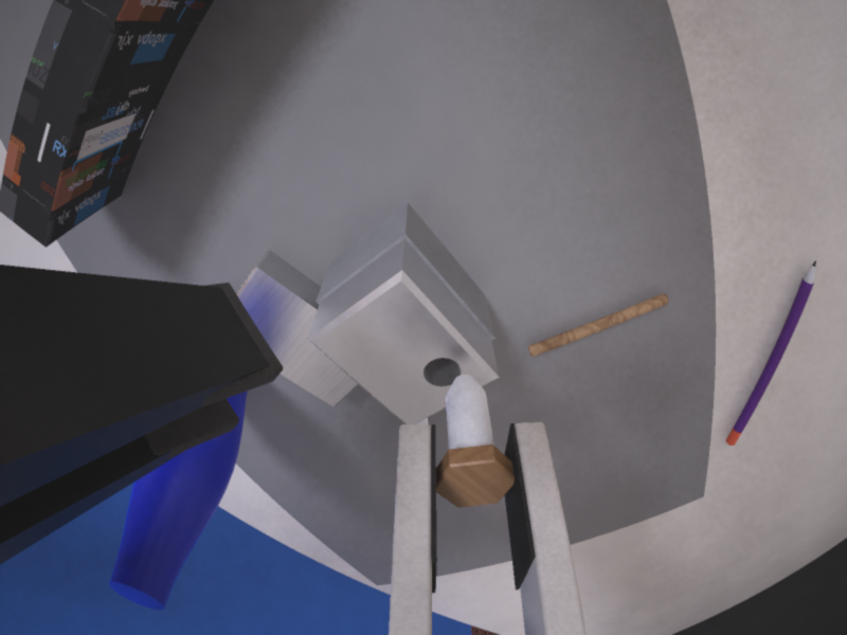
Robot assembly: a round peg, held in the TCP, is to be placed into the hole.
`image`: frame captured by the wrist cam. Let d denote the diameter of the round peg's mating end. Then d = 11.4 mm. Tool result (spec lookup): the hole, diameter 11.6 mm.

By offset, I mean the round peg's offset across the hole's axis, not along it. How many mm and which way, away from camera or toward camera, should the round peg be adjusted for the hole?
1.6 mm away from the camera.

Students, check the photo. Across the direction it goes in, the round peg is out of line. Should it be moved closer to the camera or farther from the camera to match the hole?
Farther

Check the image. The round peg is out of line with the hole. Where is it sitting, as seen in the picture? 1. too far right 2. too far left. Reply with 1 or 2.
1

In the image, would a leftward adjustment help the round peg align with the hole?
Yes

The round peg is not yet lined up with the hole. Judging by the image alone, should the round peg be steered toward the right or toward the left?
Toward the left
